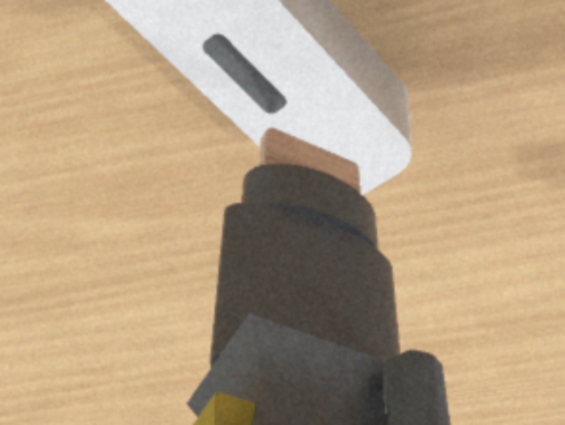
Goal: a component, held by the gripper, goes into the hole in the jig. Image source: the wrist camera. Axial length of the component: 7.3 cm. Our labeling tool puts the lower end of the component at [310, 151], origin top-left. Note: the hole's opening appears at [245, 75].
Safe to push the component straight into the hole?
No. Tilt the component's rear end 3 deg left, pivoting on its leading end. Twist it 22 deg clockwise, as seen from its rear end. Shift the component 13 mm left. Then guide it straight in.
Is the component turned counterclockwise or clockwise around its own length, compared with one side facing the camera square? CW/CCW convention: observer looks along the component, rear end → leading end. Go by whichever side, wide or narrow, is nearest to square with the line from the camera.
clockwise
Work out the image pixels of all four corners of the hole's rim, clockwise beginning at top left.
[198, 45], [219, 30], [290, 102], [270, 116]
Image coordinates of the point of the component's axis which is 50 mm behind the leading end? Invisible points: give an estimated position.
[311, 372]
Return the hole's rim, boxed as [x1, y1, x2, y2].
[198, 30, 290, 116]
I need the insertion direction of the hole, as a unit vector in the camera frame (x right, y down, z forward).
[0.01, -0.68, 0.73]
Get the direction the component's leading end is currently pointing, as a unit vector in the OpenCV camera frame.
[-0.04, -0.68, 0.73]
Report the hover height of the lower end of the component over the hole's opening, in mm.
22 mm
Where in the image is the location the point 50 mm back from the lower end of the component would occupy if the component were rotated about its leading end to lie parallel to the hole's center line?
[294, 374]
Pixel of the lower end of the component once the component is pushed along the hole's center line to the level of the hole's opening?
[315, 82]
